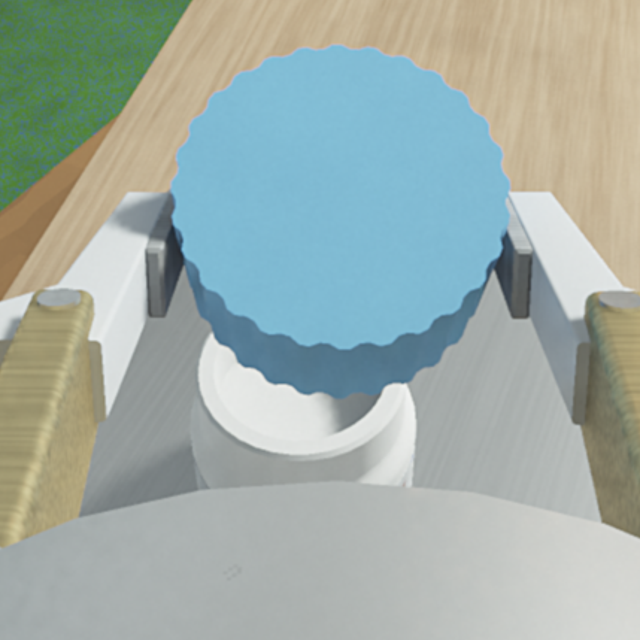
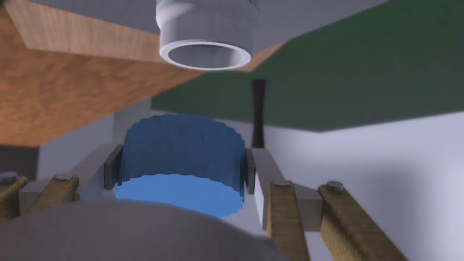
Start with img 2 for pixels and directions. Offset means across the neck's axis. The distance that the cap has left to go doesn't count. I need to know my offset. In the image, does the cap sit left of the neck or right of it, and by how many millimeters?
Left of it, 6.7 mm
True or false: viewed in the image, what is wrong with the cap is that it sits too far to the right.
False
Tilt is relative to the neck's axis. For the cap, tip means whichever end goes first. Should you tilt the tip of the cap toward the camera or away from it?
toward
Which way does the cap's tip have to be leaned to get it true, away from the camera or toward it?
Toward
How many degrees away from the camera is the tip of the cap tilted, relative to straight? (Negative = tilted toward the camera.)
21°
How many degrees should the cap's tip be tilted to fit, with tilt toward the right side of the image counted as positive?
-2°
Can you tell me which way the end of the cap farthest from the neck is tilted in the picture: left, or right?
Left
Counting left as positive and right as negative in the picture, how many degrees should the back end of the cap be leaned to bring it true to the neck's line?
-2°
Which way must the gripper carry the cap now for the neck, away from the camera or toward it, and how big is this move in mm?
Away from the camera, 7.5 mm.
